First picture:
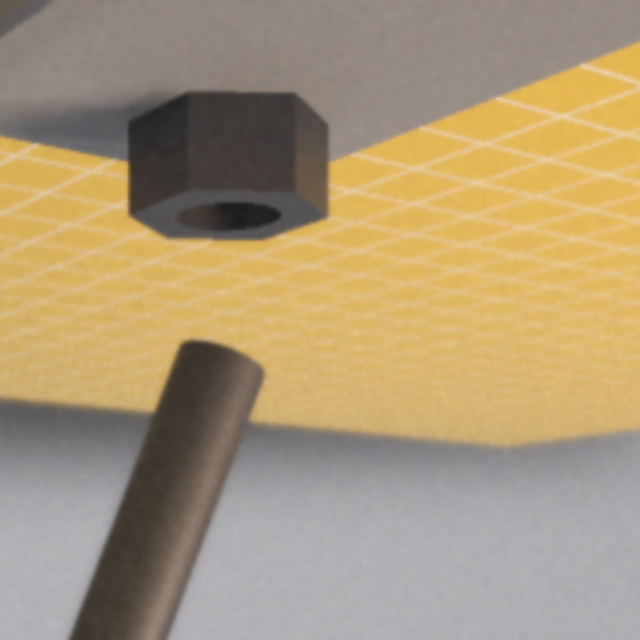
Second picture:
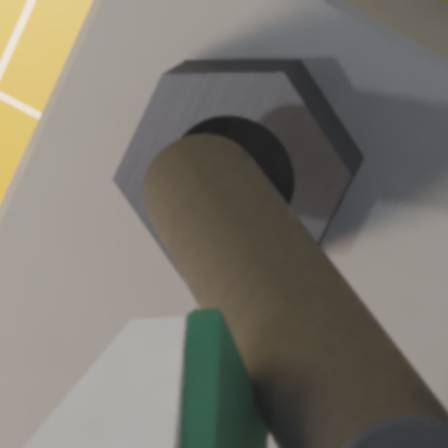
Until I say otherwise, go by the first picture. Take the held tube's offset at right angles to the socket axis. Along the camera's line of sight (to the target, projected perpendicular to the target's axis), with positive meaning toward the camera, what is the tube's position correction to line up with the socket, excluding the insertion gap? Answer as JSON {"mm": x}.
{"mm": 1.2}

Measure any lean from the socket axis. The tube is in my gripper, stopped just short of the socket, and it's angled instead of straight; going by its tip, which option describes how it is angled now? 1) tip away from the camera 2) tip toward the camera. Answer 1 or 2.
1

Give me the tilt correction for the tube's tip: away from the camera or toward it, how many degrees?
Toward the camera, 11°

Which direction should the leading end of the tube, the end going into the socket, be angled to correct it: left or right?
left

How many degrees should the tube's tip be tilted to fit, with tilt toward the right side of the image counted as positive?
-20°
